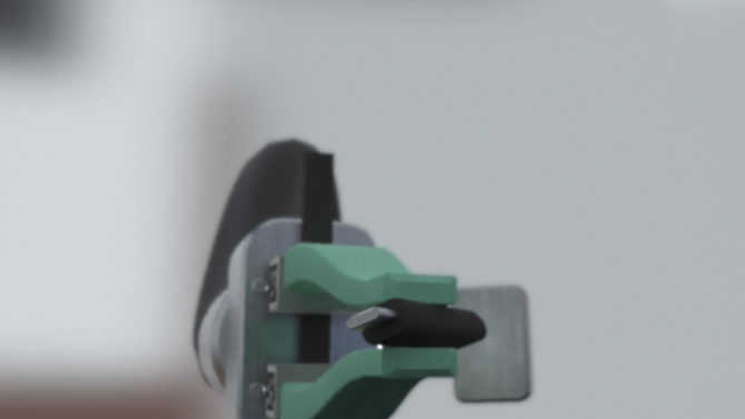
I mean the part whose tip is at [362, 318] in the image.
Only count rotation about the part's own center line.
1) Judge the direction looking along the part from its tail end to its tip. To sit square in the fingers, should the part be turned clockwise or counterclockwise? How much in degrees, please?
counterclockwise, 19°
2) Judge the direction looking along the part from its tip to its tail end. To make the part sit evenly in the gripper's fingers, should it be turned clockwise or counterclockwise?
clockwise
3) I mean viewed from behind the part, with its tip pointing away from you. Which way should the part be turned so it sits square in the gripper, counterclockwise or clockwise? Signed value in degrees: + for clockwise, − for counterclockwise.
-19
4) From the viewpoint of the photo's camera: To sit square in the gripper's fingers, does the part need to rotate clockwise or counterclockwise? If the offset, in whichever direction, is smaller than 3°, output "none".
clockwise
